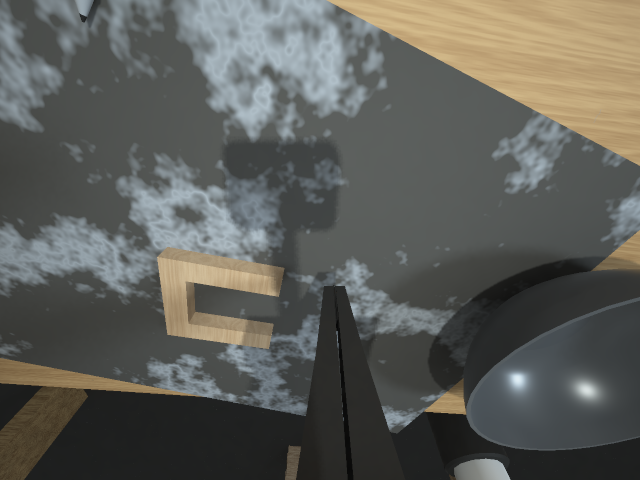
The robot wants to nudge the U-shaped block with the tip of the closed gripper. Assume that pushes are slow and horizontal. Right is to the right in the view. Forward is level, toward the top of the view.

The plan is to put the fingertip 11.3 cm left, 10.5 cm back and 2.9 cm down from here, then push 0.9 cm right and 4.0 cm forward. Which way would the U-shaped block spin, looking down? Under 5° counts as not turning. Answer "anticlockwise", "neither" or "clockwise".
neither
